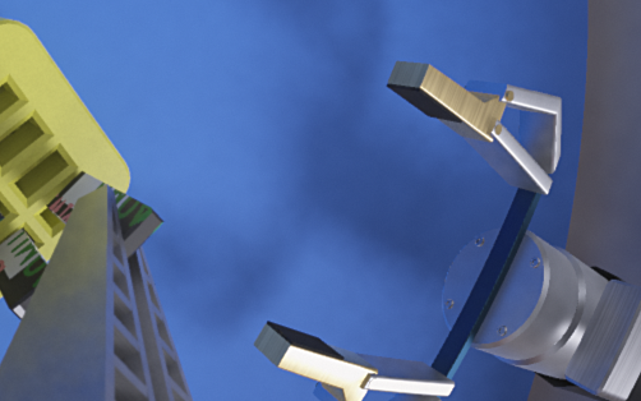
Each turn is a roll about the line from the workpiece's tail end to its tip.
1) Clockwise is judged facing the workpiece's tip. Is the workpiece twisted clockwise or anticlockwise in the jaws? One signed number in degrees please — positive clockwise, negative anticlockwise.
5
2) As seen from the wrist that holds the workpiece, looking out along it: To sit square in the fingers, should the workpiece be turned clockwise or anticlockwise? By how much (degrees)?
5 degrees clockwise
